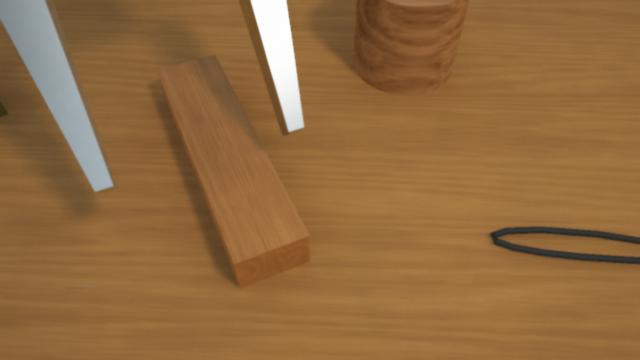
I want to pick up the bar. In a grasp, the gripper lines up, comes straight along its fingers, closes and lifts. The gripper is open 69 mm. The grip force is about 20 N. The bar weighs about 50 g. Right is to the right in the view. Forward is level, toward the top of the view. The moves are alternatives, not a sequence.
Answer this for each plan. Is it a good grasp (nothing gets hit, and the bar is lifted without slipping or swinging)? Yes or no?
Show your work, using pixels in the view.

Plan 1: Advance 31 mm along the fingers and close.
Open fingertips: (143, 263) and (307, 206)
Their height above the table: 20 mm
Way in: clear.
The fingers overlap it by 7 mm from their tips.
Width at the pads: 32 mm
Once gripped, the pads press on it about 10° from head-on.
Weight: about 50 g
Center of mass: (225, 156)
The pads can hold that.
Answer: Yes

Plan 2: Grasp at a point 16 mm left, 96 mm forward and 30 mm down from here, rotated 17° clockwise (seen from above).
Open fingertips: (146, 71) and (271, 62)
Their height above the table: 12 mm
Way in: clear.
The fingers overlap it by 5 mm from their tips.
They meet a corner or a slope.
That's too steep for friction to hold.
Answer: No

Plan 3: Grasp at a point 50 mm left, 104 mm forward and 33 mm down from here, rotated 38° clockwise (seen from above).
Open fingertips: (98, 52) and (209, 70)
Their height above the table: 9 mm
Way in: a finger hits the bar at (215, 56).
Answer: No

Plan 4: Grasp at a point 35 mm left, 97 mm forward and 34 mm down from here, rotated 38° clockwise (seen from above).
Open fingertips: (121, 62) and (234, 81)
Their height above the table: 8 mm
Way in: clear.
The fingers overlap it by 11 mm from their tips.
They only catch its edge, so the first finger pushes it aside.
Answer: No

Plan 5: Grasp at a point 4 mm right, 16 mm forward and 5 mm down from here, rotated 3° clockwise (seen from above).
Open fingertips: (140, 161) and (299, 119)
Their height above the table: 37 mm
Way in: clear.
Between the pads: nothing. They close 17 mm short of it.
Answer: No
